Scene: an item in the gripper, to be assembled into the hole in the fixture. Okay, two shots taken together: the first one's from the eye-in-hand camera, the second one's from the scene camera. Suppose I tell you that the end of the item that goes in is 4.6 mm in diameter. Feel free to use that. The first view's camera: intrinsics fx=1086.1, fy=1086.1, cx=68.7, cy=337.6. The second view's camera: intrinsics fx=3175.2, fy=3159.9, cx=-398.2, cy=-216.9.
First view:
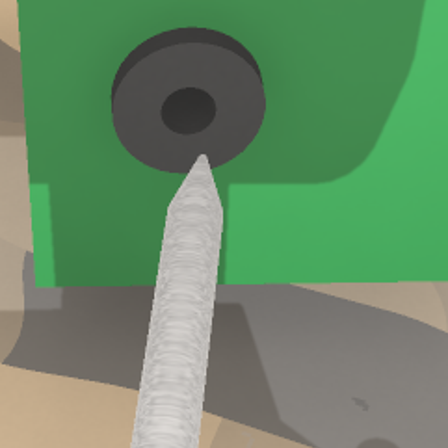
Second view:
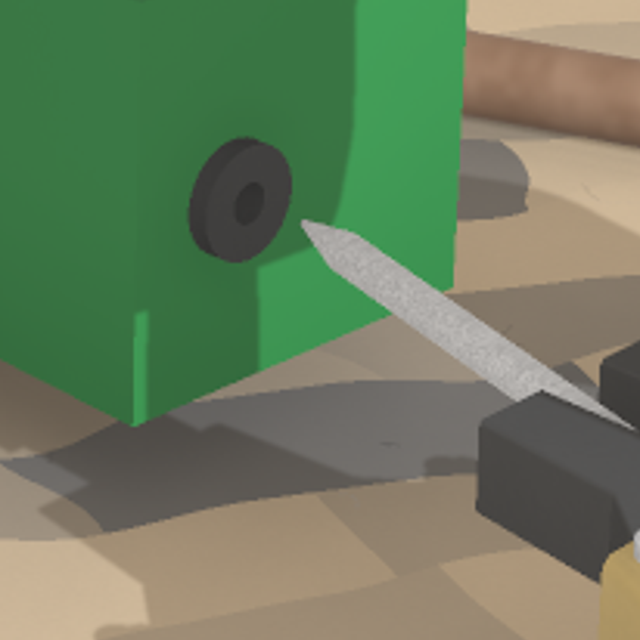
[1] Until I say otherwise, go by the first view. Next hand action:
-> Swing the item's back end 10° to the right and 5° toward the viewer, pivoting on its leading end. Shift the item 0.7 mm to the left. Then guide it straight in.
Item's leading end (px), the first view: (202, 157)
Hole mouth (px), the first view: (188, 111)
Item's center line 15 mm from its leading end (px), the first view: (185, 287)
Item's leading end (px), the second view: (302, 222)
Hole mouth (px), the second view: (249, 203)
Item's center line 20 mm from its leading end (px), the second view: (426, 309)
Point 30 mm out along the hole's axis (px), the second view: (468, 295)
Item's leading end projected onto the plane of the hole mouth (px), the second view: (253, 201)
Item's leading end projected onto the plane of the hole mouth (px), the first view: (196, 111)
